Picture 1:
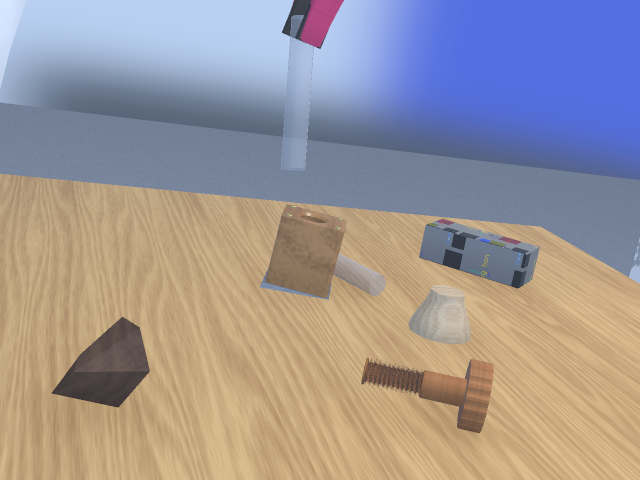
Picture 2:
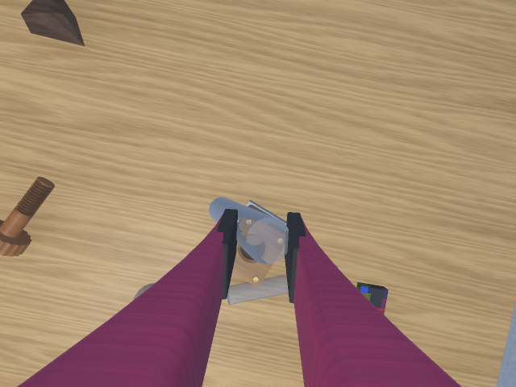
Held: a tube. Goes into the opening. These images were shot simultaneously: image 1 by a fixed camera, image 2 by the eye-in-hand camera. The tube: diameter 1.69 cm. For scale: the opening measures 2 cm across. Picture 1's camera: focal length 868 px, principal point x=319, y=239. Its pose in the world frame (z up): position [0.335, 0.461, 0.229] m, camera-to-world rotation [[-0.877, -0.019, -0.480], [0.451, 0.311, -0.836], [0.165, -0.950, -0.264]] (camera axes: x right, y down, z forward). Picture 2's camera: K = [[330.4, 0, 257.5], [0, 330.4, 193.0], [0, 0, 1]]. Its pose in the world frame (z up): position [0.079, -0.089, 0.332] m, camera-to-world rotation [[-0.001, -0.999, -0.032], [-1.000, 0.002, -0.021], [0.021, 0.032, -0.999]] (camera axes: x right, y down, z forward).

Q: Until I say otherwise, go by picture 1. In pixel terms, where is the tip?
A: x=292, y=169
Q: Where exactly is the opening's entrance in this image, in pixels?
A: x=313, y=217
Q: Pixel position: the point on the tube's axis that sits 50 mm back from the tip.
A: x=298, y=97
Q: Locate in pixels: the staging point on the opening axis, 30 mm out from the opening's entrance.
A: x=323, y=179
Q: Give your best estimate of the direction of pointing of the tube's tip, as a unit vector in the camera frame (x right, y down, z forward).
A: [-0.07, 1.00, 0.04]
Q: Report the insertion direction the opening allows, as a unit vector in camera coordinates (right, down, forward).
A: [-0.25, 0.93, 0.26]
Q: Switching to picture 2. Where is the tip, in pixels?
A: x=221, y=209
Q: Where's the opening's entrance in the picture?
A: x=252, y=248
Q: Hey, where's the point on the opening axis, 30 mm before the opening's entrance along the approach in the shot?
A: x=250, y=259
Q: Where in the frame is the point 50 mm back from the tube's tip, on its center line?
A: x=236, y=219
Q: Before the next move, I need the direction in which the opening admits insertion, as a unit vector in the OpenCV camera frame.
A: [0.02, -0.10, 0.99]
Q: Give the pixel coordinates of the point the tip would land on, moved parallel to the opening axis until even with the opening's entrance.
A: x=227, y=202
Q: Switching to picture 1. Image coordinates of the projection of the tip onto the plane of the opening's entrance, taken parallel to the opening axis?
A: x=279, y=221
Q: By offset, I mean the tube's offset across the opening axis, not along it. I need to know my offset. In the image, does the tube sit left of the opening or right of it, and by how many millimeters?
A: Left of it, 22.8 mm
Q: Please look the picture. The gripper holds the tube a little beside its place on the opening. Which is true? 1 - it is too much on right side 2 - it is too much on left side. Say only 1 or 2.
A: 2
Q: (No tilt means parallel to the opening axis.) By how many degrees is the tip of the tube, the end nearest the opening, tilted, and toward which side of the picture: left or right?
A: 10° to the right
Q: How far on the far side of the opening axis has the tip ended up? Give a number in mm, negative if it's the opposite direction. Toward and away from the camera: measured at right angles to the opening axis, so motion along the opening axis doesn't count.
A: -34.8
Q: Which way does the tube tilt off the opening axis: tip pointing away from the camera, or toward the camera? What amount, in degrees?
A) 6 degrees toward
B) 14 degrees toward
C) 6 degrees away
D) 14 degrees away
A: B
